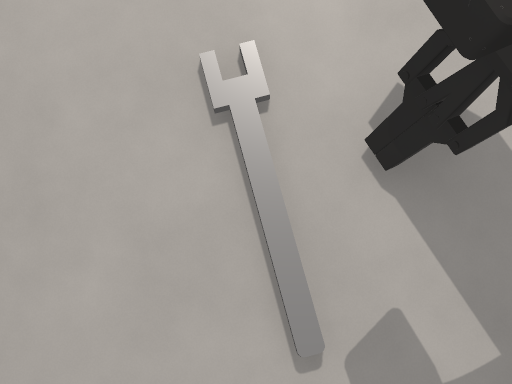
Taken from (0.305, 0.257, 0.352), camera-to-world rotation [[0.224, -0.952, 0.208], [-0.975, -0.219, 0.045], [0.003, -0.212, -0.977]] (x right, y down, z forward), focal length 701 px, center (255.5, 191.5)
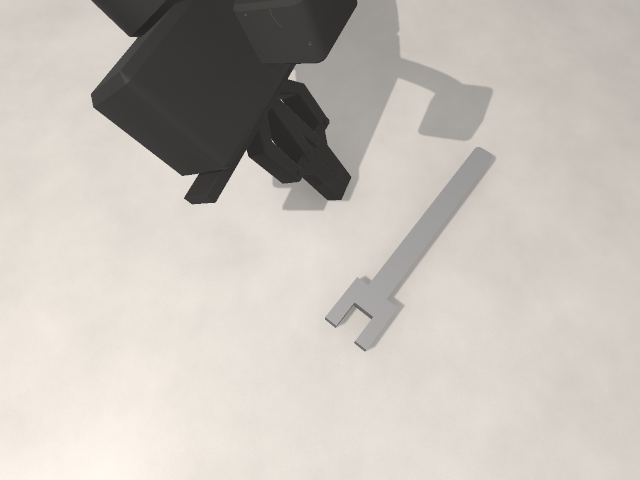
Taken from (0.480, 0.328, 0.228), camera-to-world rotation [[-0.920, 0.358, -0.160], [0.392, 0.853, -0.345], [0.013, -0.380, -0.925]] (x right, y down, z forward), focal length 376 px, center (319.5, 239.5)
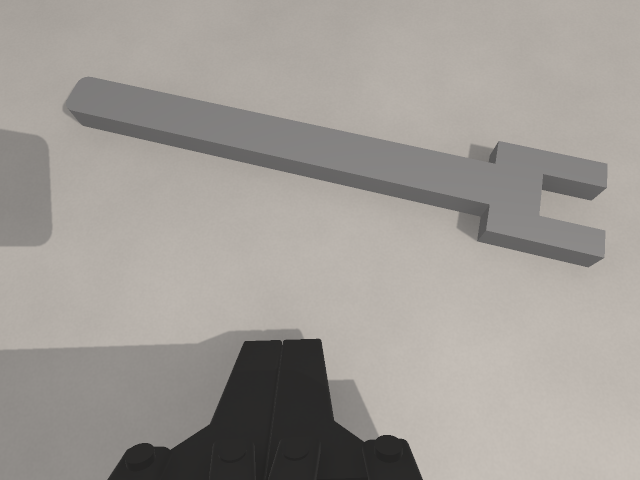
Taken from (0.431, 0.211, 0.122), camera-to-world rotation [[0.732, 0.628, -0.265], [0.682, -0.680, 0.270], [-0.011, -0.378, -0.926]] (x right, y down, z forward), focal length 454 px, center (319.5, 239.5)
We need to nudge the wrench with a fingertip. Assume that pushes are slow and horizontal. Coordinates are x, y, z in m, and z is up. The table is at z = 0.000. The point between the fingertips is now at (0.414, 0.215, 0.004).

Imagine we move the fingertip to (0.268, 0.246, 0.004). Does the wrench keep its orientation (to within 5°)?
No
